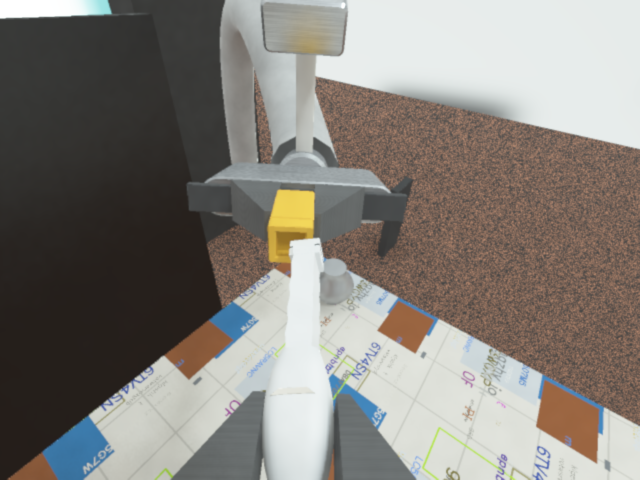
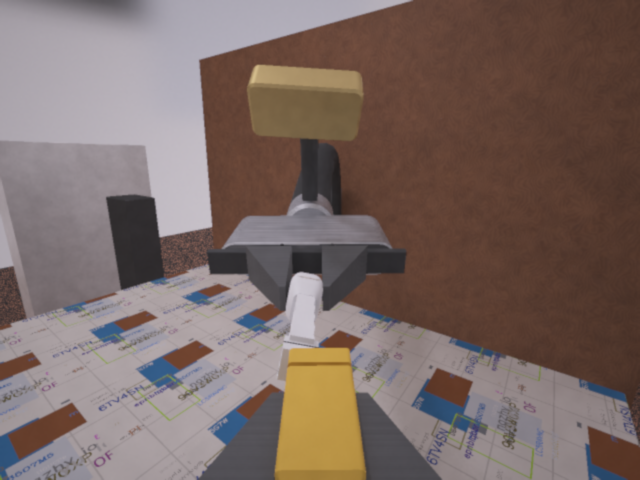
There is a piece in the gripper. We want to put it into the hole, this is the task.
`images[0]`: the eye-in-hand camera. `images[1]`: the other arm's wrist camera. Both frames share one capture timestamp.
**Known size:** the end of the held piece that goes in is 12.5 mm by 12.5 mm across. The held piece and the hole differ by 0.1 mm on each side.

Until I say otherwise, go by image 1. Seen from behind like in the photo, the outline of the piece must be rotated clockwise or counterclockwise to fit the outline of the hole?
clockwise
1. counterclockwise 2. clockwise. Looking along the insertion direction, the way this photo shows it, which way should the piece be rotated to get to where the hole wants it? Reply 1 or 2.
2
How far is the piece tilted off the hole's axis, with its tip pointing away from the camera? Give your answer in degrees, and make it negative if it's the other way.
-11.7
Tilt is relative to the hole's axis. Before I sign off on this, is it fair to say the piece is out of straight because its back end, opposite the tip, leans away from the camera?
Yes
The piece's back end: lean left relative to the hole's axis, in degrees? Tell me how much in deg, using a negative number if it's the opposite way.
-0.9
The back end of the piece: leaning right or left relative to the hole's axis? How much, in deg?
0.9° right
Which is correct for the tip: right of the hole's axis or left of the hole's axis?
Right
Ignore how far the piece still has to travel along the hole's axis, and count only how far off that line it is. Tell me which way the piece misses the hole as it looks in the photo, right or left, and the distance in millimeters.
Right, 8 millimeters
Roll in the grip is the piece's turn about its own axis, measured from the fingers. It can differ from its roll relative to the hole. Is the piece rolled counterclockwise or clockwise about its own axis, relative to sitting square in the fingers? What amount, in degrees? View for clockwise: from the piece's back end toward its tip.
11.7° counterclockwise
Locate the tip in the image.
(307, 249)
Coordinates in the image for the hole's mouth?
(290, 245)
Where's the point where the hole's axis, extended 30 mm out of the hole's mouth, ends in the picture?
(284, 291)
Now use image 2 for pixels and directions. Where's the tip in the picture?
(297, 367)
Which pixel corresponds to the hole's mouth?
(319, 370)
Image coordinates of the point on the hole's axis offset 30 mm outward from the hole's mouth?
(319, 316)
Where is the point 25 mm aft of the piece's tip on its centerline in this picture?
(300, 332)
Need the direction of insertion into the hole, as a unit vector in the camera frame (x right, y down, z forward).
[0.01, 0.38, -0.93]
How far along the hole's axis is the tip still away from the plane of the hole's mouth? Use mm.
2 mm
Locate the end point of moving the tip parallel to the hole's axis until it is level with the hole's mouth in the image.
(296, 371)
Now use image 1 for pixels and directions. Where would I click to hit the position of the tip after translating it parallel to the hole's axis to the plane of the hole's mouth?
(307, 246)
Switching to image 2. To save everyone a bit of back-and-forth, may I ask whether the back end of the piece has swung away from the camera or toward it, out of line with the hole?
Away
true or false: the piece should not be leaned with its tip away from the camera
false
